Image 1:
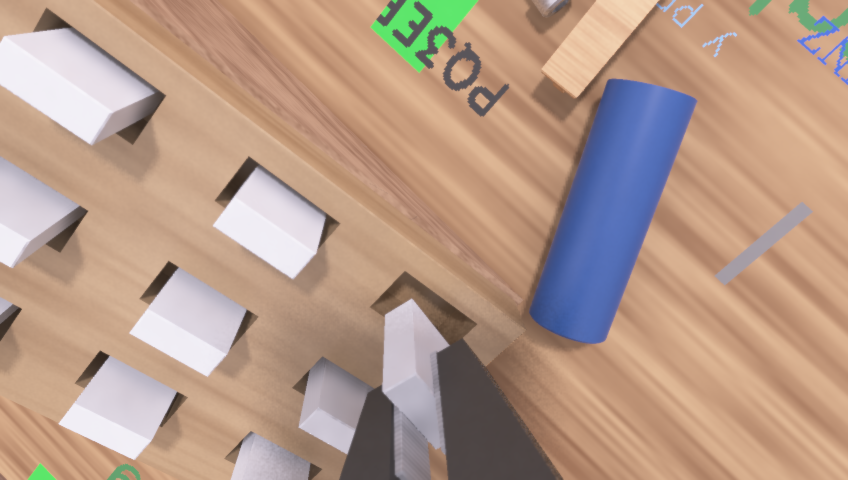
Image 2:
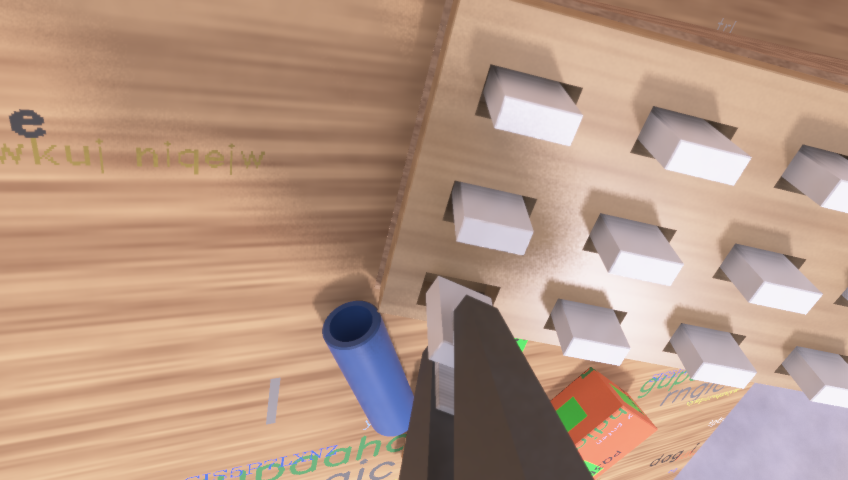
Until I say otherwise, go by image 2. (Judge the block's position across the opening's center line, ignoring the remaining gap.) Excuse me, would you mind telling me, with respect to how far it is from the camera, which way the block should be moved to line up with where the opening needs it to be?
Farther from the camera
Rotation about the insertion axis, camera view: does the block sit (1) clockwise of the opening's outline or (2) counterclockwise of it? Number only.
1
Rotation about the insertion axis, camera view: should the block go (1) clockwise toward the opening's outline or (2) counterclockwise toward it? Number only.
2
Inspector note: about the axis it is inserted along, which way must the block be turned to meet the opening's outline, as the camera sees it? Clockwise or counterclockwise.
counterclockwise
